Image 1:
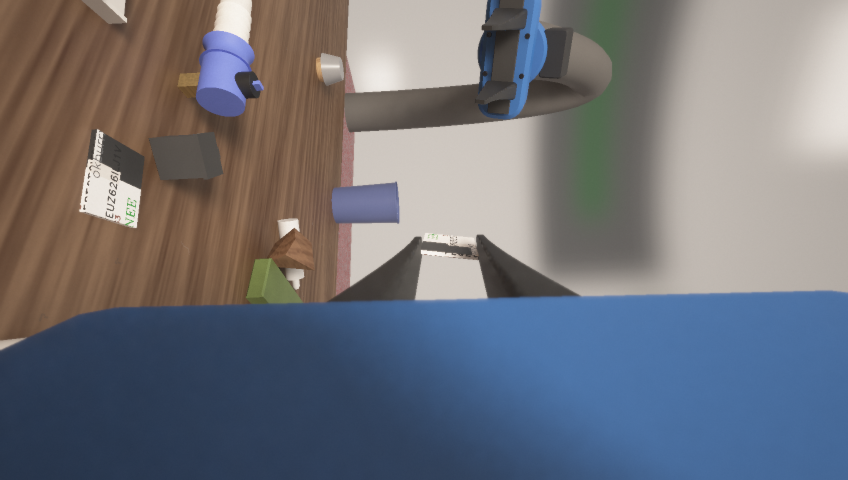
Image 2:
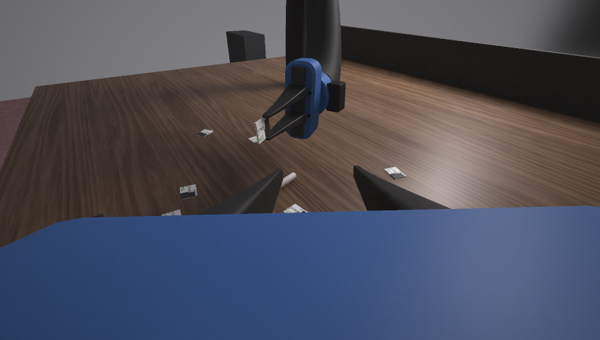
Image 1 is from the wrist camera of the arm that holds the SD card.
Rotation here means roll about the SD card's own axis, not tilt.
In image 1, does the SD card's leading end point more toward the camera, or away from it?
Away
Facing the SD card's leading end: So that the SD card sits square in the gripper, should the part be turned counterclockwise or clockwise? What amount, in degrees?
Clockwise, 7.9 degrees
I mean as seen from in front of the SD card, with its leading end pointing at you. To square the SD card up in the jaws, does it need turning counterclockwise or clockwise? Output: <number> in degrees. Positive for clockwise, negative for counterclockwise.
7.9
